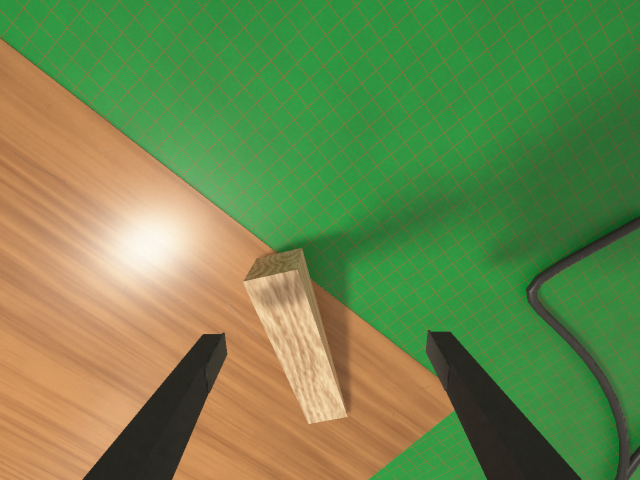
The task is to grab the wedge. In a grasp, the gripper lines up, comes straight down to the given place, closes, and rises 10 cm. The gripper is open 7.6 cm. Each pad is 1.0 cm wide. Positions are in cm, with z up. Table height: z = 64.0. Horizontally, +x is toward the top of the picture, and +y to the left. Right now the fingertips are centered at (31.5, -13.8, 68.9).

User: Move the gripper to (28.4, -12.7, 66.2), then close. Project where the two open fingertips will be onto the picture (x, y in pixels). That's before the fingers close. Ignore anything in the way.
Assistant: (226, 362) and (380, 360)

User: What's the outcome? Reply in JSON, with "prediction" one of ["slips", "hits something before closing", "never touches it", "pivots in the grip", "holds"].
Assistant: {"prediction": "never touches it"}

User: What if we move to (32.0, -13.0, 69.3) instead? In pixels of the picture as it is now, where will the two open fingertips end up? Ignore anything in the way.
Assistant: (198, 338) and (409, 336)

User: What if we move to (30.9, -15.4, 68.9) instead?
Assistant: (268, 355) and (466, 353)
